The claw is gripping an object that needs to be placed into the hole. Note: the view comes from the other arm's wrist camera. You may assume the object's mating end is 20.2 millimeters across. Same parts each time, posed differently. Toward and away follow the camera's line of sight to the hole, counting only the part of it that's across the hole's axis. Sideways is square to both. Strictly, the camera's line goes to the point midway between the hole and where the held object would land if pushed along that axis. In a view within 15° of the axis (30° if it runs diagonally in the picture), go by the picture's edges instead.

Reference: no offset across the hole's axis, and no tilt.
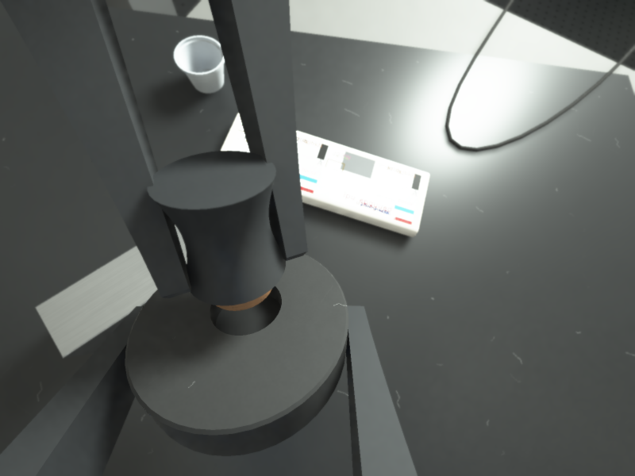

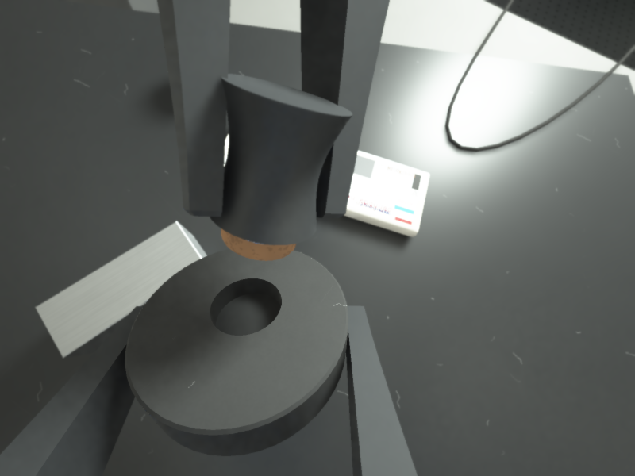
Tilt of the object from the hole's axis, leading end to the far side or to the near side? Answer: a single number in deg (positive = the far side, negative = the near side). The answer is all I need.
-3
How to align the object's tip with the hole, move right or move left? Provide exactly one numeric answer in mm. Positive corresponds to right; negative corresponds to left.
-7.5
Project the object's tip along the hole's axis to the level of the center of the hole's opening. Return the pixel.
[270, 302]

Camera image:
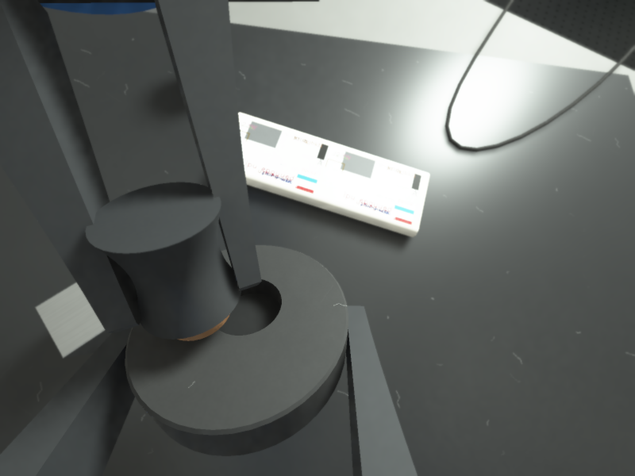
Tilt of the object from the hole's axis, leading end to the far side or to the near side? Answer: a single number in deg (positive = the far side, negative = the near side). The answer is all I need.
0
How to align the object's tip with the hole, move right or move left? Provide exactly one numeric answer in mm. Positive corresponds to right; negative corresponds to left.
14.0
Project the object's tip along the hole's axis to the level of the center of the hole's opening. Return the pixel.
[201, 318]

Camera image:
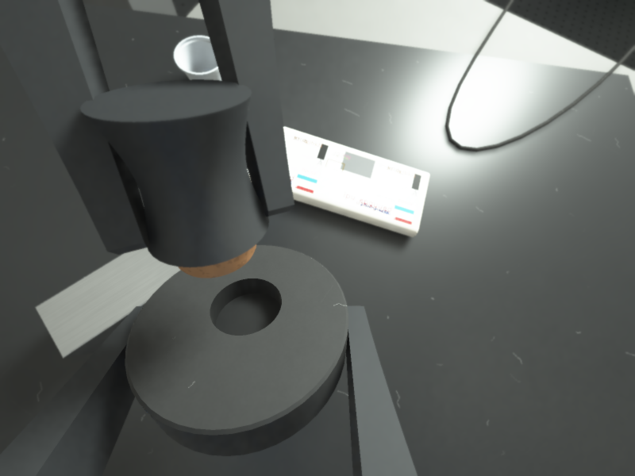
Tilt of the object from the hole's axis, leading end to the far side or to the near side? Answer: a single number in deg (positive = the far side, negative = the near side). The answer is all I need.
0
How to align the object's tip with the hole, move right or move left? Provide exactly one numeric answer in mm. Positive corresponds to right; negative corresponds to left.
3.9
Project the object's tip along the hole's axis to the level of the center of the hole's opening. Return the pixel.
[236, 315]

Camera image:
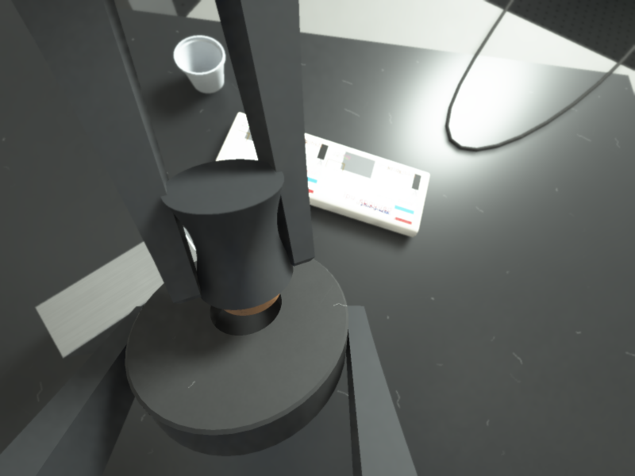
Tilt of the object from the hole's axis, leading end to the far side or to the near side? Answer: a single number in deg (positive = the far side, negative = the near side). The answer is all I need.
-2
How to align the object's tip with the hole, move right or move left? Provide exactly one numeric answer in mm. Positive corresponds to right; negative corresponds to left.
-2.0
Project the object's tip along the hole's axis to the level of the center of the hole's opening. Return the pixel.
[253, 304]

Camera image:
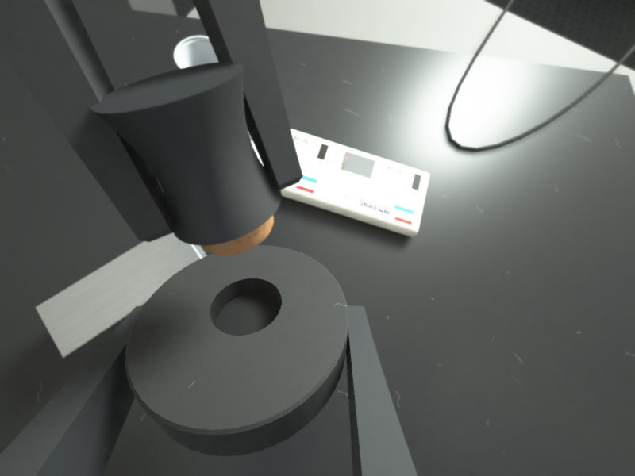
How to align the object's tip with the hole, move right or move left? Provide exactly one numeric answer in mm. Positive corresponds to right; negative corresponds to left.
-2.6
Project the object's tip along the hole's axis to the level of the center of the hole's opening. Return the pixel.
[253, 299]
